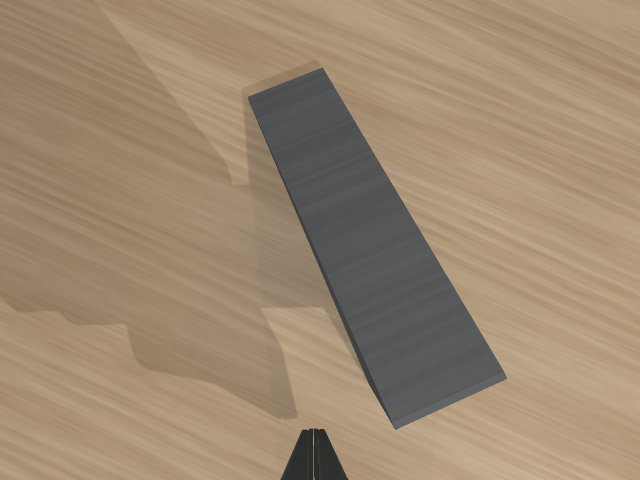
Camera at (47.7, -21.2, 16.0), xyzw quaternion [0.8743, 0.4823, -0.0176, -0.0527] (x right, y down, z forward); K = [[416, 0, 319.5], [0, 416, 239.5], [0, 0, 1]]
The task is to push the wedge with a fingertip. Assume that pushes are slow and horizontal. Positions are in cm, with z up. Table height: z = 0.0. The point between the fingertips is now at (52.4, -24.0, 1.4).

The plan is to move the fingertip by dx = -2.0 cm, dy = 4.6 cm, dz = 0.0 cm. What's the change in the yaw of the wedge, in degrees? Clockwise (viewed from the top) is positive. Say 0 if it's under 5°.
-21
